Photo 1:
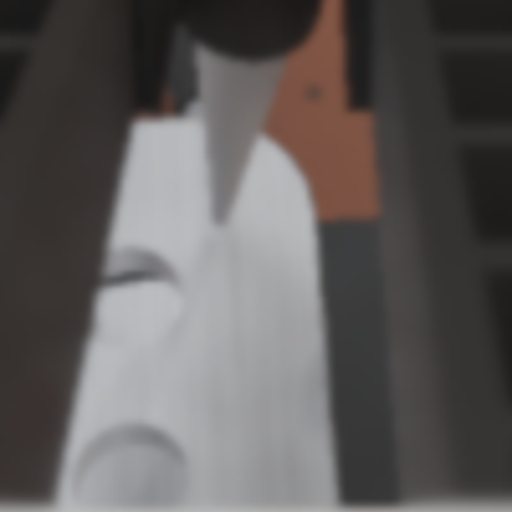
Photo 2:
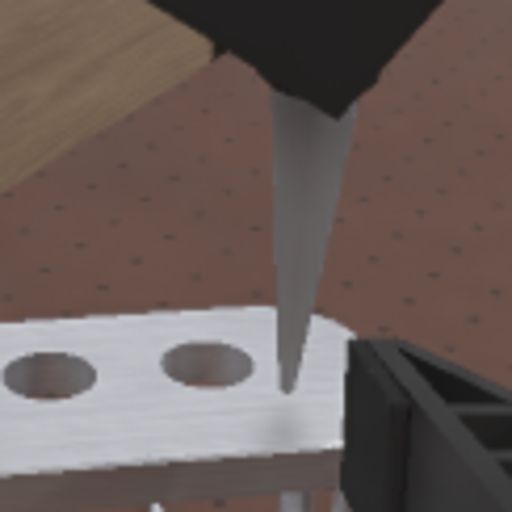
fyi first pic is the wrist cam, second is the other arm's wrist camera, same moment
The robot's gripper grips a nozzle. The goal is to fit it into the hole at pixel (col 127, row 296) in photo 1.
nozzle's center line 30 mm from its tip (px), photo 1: [240, 67]
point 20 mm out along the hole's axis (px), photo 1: [111, 205]
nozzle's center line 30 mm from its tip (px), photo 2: [309, 163]
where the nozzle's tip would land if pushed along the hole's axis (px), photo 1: [220, 227]
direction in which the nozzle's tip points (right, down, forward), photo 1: [-0.10, 0.58, 0.81]
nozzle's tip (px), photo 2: [286, 388]
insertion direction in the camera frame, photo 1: [0.00, 0.58, 0.82]
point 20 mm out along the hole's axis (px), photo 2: [213, 215]
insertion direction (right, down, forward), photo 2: [0.00, 0.84, 0.54]
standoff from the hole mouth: 2 mm
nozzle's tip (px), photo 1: [219, 218]

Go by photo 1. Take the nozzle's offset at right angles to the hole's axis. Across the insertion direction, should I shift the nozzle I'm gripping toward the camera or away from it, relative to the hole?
I should shift it toward the camera.

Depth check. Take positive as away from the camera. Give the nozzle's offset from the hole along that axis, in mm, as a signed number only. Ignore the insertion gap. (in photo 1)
+7
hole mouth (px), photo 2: [207, 364]
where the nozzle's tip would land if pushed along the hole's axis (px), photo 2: [285, 402]

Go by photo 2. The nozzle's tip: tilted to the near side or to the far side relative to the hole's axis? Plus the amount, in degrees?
far side, 5 deg
